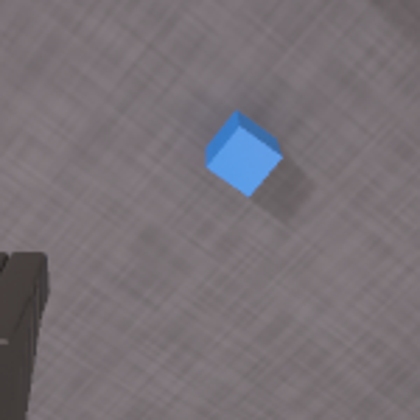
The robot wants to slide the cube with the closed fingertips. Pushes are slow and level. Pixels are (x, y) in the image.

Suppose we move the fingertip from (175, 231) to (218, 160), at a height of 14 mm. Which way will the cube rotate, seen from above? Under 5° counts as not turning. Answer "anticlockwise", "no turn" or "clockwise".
clockwise
